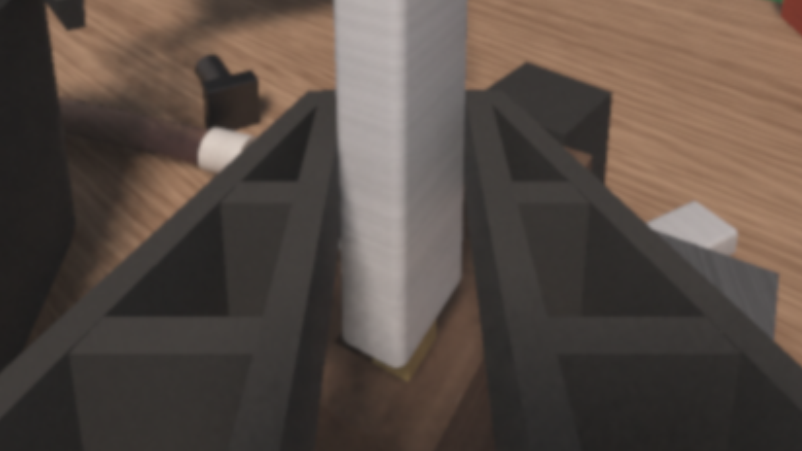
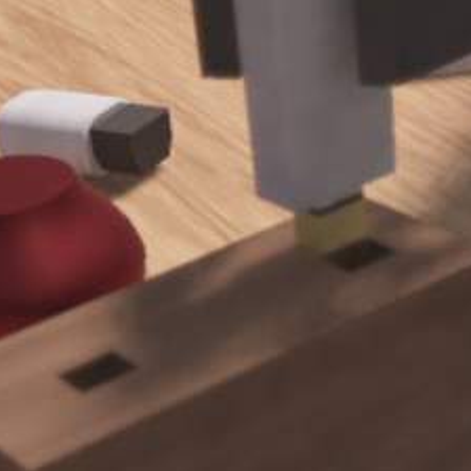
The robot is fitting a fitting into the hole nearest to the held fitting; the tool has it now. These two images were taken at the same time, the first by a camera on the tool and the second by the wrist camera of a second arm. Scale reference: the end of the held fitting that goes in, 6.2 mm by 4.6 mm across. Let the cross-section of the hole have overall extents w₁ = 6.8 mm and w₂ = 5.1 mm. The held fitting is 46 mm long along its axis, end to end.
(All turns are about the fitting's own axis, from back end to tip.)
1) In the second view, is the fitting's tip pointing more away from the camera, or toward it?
away
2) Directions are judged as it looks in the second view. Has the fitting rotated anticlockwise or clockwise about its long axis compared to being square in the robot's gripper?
clockwise
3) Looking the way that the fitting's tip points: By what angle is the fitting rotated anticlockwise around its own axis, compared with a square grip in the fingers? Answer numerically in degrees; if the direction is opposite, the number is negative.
-30.3
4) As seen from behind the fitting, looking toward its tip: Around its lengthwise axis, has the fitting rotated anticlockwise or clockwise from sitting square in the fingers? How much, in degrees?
clockwise, 30.3 degrees
